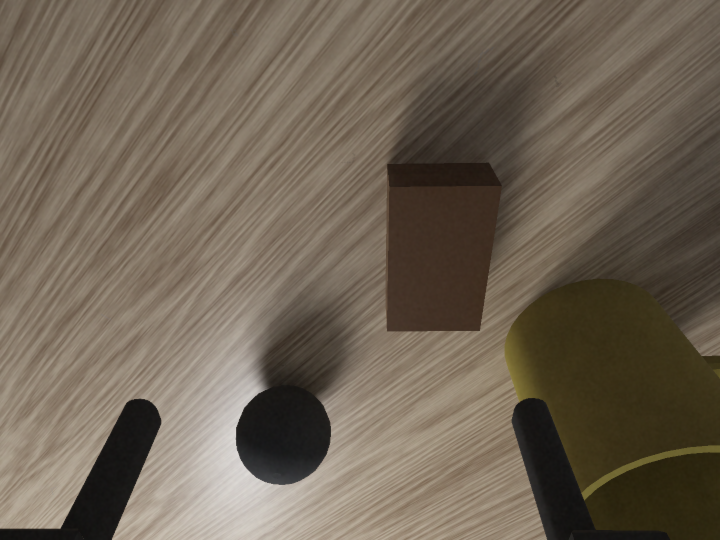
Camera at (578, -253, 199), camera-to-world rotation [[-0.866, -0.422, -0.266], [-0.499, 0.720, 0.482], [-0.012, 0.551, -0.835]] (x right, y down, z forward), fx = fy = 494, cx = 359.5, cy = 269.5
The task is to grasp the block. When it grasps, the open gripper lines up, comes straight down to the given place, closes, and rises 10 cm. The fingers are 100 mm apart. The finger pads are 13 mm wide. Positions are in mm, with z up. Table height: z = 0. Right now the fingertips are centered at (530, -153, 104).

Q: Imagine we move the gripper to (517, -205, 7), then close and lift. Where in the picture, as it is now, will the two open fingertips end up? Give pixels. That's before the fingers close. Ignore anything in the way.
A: (314, 159) and (563, 156)

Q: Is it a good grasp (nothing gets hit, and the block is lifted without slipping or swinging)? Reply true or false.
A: false
